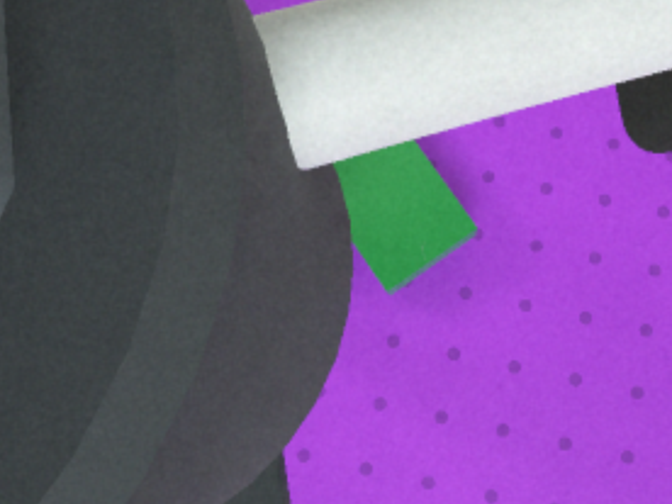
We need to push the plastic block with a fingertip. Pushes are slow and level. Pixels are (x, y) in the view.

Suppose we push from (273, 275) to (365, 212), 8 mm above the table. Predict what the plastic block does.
It slides along with almost no turn.
